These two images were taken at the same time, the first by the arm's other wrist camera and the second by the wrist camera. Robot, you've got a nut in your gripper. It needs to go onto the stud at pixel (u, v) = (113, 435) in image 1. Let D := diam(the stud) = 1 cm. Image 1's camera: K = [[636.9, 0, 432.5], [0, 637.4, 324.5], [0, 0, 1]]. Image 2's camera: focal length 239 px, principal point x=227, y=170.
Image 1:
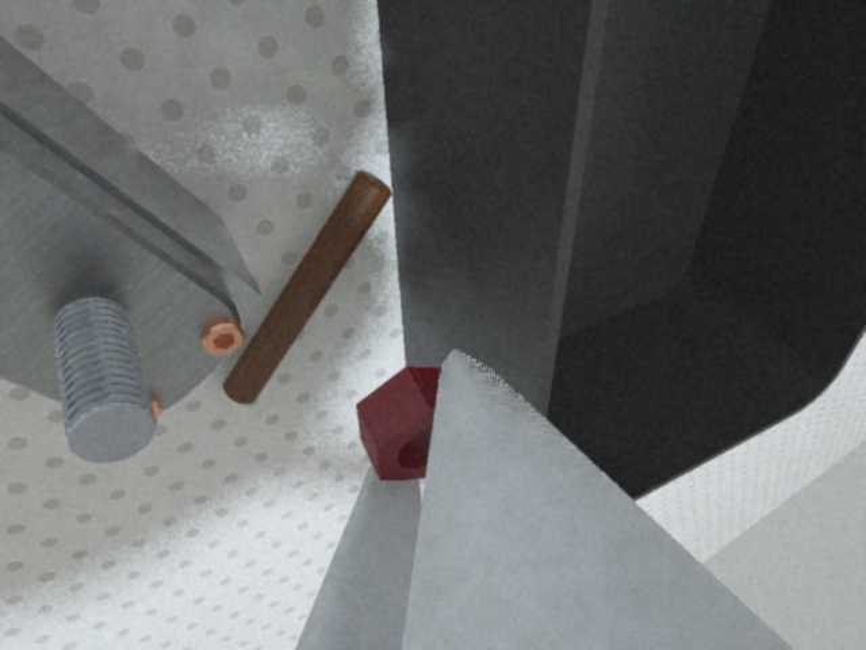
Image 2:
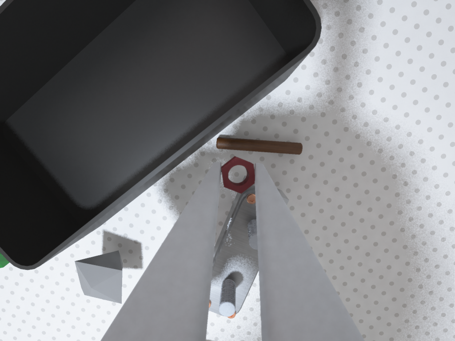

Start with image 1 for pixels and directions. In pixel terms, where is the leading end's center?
x=406, y=402
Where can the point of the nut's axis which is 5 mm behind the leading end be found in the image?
x=419, y=427
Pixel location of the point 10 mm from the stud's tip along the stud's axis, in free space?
x=125, y=500
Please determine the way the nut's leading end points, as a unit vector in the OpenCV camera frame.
[-0.43, -0.67, 0.60]
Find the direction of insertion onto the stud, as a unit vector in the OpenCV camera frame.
[-0.47, -0.59, 0.66]
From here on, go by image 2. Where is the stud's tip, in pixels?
x=257, y=241
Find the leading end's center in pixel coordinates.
x=237, y=173
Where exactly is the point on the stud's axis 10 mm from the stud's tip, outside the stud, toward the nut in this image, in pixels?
x=259, y=250
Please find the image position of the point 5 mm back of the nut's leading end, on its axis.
x=238, y=174
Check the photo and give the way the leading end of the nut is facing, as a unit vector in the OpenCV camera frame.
[-0.06, -0.12, 0.99]
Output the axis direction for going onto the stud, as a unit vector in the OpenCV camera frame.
[0.05, -0.15, 0.99]
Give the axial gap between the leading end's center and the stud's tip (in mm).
1 mm
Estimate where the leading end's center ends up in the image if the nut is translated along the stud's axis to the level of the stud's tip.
x=237, y=173
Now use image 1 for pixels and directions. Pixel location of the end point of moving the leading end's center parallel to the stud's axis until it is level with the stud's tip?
x=403, y=398
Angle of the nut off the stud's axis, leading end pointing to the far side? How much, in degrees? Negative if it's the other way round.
-5.4
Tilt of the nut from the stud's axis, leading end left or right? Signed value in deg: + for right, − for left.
2.8
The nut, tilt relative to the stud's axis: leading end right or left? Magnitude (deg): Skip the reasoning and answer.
Right, 2.8 degrees
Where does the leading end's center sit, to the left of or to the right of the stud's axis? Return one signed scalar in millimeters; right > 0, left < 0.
36
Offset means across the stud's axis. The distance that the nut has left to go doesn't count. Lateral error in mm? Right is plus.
36 mm
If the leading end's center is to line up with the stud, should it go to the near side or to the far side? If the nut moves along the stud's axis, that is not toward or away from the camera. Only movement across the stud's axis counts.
Near side
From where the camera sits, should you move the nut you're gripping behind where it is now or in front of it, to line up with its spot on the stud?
In front
